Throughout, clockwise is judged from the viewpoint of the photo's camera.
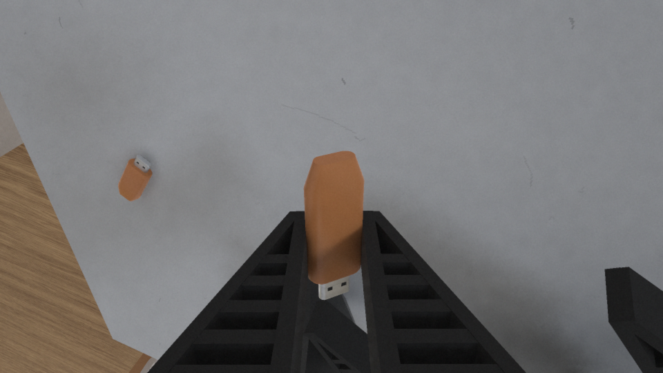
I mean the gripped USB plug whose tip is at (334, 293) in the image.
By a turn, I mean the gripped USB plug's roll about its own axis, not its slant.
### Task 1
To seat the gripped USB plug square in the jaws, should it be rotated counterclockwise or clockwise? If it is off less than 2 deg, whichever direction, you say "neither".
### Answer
Clockwise
